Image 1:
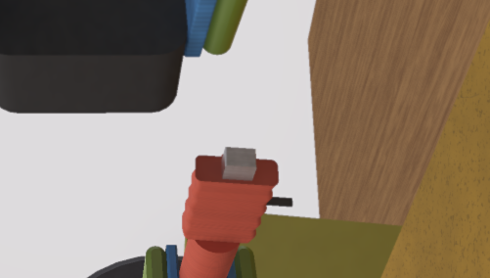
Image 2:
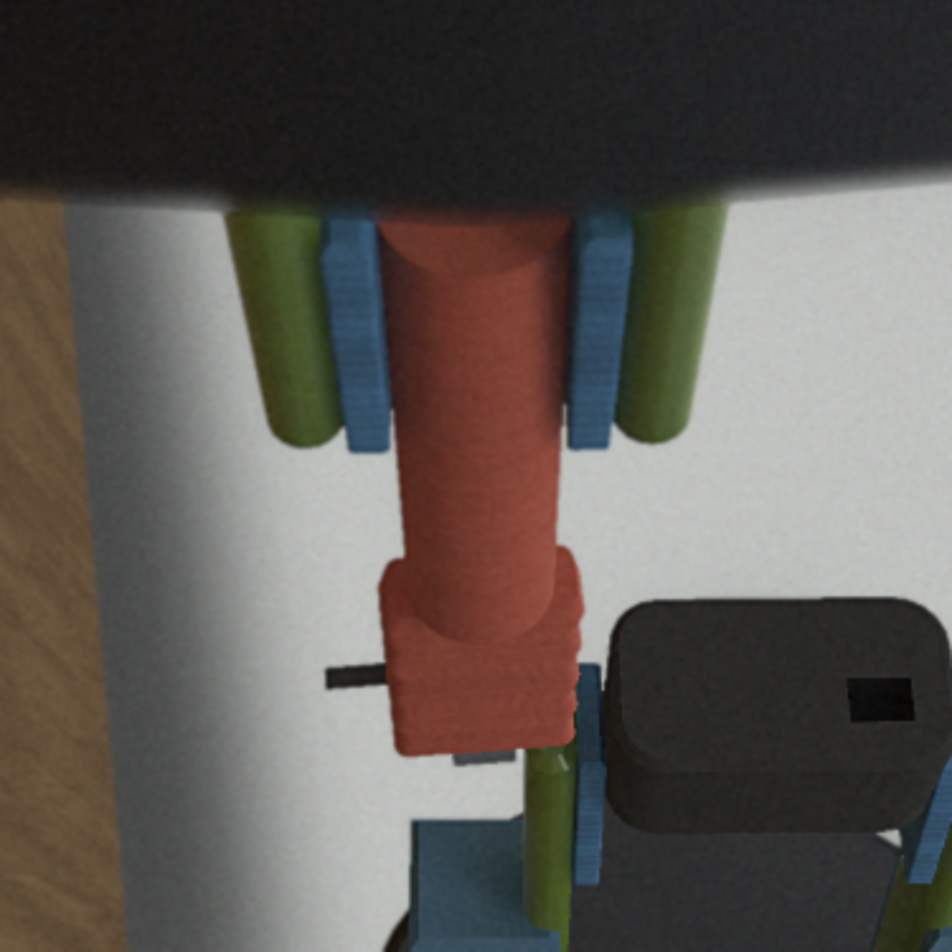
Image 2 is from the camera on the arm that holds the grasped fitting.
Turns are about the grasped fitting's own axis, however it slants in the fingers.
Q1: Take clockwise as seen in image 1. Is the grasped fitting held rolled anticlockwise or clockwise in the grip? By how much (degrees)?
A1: 4° clockwise
